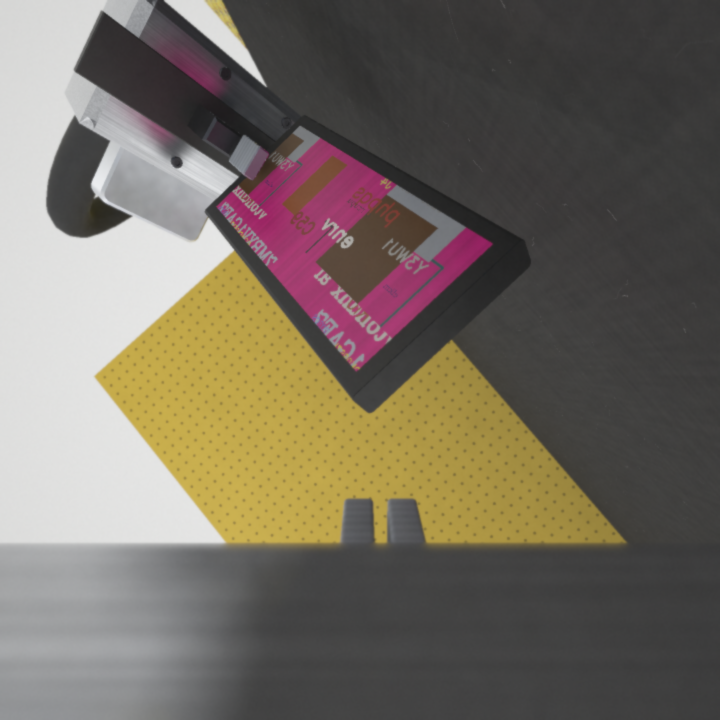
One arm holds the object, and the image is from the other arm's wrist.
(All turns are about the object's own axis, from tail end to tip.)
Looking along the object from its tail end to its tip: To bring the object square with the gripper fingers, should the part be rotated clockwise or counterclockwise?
Clockwise
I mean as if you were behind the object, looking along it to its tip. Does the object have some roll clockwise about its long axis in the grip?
No
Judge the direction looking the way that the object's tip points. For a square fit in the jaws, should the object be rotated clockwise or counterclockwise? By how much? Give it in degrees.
16° clockwise
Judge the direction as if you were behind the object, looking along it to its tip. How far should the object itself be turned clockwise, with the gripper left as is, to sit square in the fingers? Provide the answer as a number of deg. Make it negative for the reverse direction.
16
